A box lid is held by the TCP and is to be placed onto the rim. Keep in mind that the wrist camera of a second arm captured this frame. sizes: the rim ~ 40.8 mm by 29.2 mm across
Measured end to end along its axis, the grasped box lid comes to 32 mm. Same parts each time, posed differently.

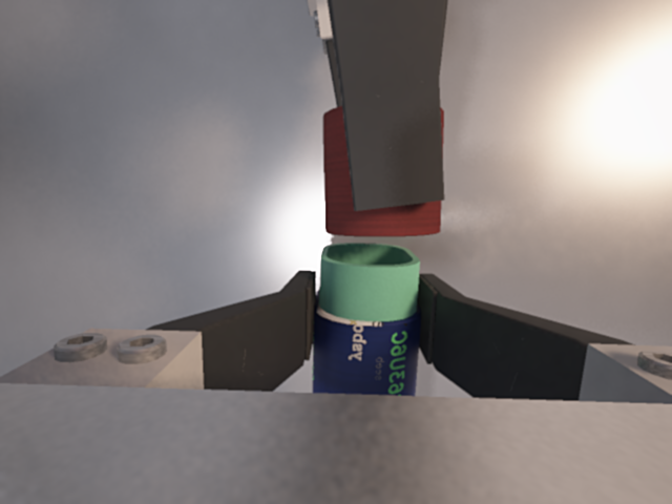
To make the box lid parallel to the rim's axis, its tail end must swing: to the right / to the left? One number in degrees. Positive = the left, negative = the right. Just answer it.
-2.6
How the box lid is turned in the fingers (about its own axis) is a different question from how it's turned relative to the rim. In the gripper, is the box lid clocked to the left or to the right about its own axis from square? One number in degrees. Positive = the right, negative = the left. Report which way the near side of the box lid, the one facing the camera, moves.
0.0
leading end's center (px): [378, 229]
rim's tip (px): [367, 252]
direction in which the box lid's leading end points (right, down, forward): [0.01, 0.99, 0.15]
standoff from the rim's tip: 7 mm

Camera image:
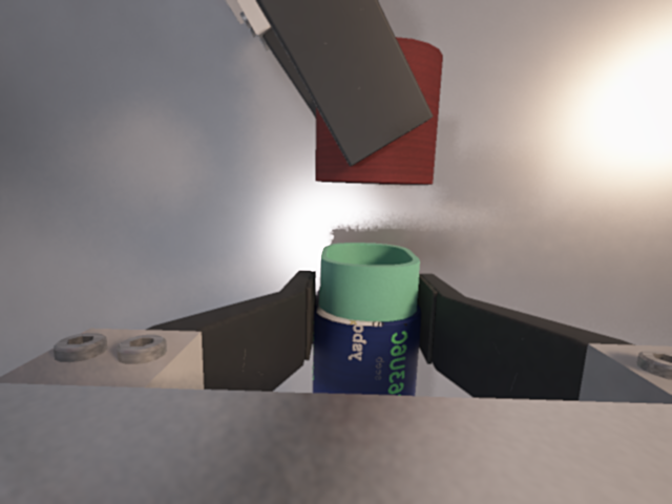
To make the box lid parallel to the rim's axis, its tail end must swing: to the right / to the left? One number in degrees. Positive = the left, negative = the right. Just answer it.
0.0
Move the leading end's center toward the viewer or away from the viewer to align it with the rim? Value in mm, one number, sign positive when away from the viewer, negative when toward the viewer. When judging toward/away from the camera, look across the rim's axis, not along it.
0
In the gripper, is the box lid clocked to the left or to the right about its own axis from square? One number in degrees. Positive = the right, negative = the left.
0.0
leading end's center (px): [371, 183]
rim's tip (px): [367, 252]
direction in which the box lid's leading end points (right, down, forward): [-0.03, 0.98, 0.19]
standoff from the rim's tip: 21 mm

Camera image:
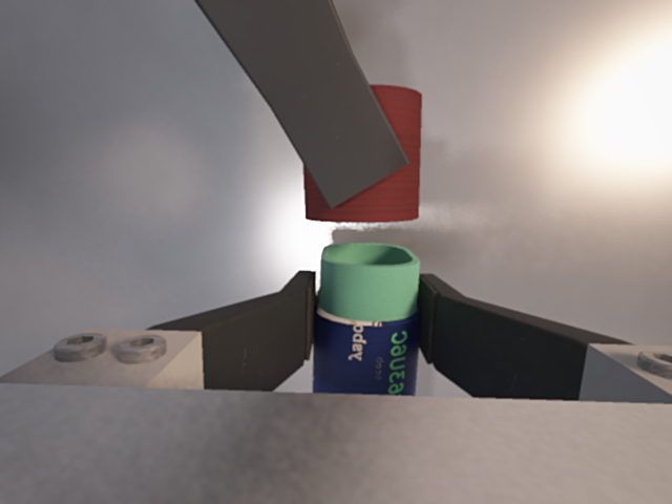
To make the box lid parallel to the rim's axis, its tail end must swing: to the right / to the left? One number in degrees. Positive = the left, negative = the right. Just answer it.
-2.7
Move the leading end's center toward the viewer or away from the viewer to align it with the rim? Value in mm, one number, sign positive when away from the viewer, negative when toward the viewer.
0
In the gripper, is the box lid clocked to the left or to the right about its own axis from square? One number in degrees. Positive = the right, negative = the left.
0.0
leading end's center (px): [361, 216]
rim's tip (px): [367, 252]
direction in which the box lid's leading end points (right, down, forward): [0.02, 0.98, 0.19]
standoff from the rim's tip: 11 mm

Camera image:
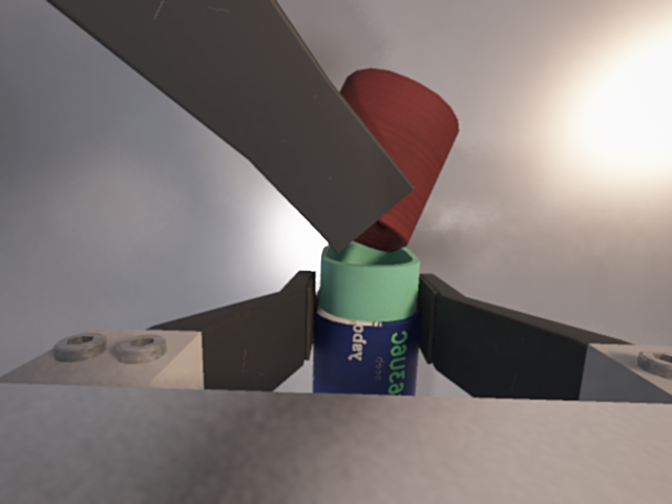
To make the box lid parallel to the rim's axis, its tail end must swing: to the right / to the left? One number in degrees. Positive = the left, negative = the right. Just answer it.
22.6
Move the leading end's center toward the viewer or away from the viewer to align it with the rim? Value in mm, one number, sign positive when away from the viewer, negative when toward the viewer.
12
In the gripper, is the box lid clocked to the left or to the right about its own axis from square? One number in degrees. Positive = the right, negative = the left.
-7.5
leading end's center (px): [346, 224]
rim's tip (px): [367, 252]
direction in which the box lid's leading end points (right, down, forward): [-0.43, 0.90, -0.10]
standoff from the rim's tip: 10 mm

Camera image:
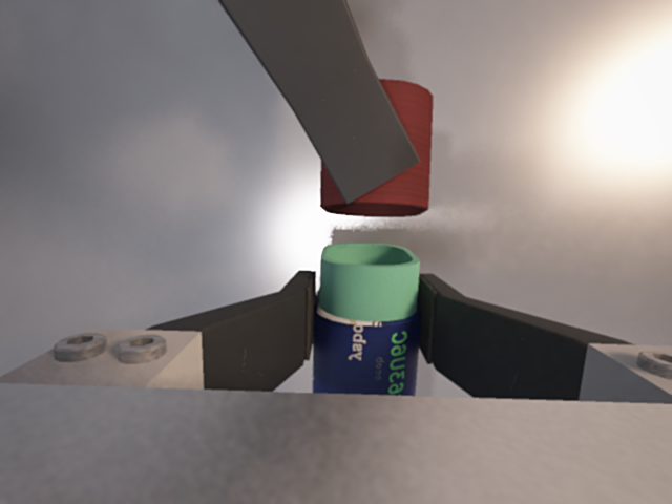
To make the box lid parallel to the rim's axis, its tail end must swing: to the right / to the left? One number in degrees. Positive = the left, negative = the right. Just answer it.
-0.7
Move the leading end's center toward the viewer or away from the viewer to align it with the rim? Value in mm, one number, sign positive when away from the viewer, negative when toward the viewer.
-6
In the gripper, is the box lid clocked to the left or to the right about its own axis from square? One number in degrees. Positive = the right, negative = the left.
0.0
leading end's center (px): [372, 211]
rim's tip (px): [367, 252]
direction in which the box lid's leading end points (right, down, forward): [-0.03, 1.00, 0.03]
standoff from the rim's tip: 13 mm

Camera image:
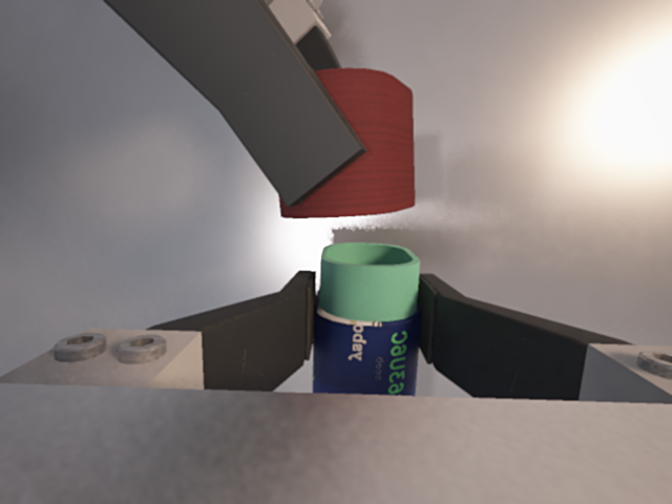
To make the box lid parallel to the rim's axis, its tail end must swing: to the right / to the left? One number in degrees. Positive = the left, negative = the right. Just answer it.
-5.4
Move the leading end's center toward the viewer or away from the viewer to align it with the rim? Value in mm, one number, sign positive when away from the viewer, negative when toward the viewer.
6
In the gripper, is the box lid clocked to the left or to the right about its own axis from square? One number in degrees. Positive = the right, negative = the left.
-10.0
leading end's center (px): [351, 211]
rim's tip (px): [367, 252]
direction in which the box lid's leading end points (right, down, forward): [0.06, 0.98, 0.19]
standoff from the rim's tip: 13 mm

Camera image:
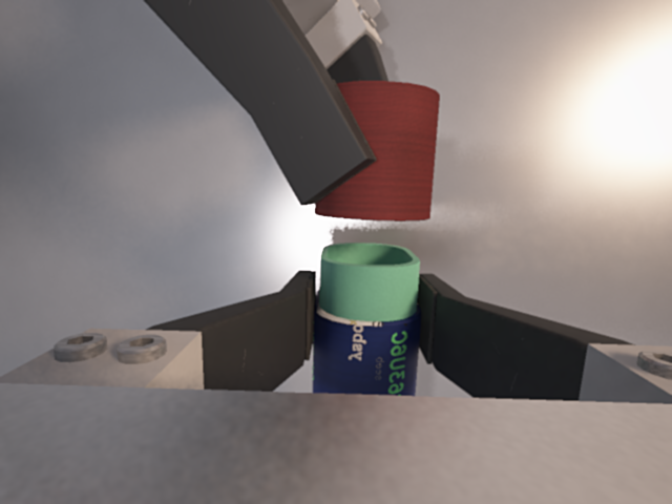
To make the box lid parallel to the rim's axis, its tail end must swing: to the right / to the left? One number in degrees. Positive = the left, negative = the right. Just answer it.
0.1
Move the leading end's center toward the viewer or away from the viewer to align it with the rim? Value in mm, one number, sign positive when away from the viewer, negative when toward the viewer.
0
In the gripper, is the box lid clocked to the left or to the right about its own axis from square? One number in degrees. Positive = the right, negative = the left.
27.1
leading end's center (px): [369, 214]
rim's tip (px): [367, 252]
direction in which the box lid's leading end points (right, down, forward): [-0.03, 0.98, 0.19]
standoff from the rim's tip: 12 mm

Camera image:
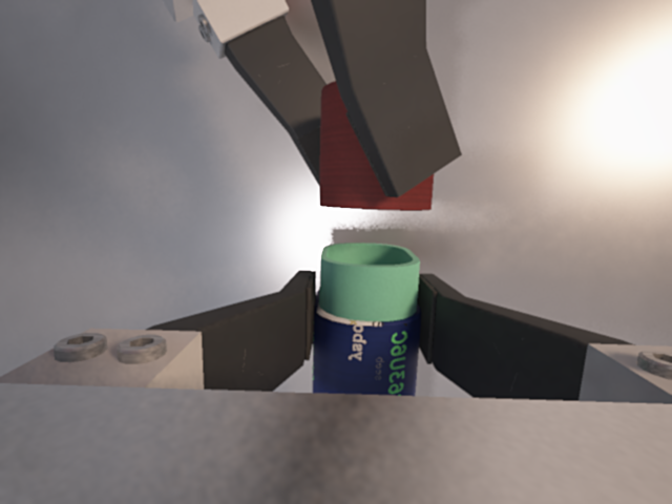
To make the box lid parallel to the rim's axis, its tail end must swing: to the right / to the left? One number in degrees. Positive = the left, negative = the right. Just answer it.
-0.2
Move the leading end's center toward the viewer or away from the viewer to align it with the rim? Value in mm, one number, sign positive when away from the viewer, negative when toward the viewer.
-4
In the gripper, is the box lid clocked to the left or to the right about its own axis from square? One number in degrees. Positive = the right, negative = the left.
-19.1
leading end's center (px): [371, 207]
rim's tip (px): [367, 252]
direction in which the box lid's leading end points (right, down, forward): [-0.03, 0.98, 0.18]
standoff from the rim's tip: 14 mm
